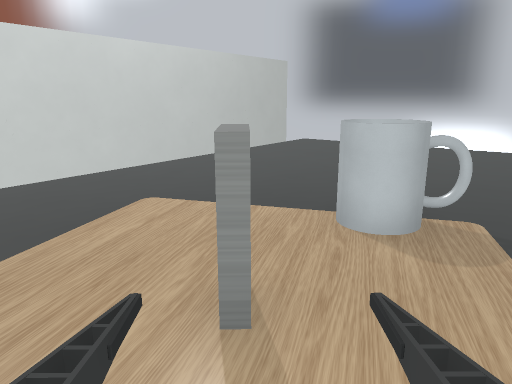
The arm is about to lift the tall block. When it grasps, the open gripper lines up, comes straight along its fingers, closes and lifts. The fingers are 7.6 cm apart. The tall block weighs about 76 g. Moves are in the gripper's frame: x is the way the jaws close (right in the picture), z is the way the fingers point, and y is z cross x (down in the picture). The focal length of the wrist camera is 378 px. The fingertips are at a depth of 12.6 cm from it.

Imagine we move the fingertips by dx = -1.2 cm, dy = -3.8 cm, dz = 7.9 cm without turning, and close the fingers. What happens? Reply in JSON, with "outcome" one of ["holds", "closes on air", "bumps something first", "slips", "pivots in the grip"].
{"outcome": "holds"}
